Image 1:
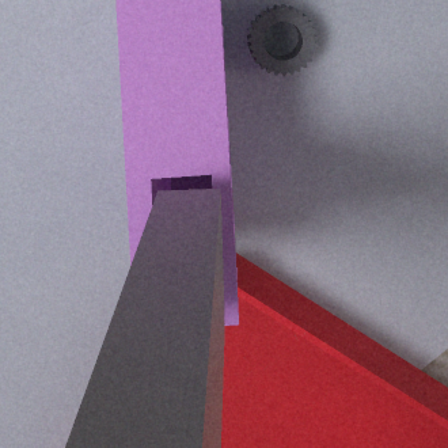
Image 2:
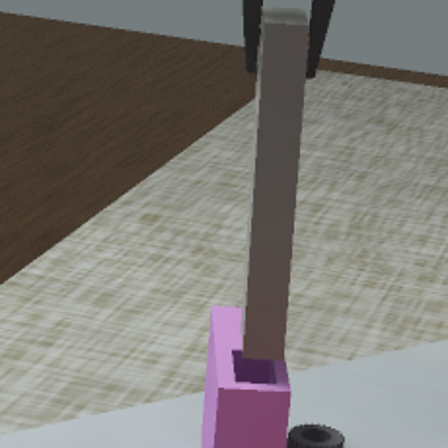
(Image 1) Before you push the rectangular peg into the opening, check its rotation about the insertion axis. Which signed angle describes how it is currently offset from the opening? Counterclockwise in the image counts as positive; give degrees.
-1.5°

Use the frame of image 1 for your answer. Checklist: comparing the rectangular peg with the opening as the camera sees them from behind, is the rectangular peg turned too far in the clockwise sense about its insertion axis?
Yes

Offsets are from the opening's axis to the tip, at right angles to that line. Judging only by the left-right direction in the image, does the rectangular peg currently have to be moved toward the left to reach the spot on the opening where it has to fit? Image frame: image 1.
Yes

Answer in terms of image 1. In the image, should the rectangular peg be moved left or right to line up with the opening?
Left

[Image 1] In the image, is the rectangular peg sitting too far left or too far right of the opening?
Right
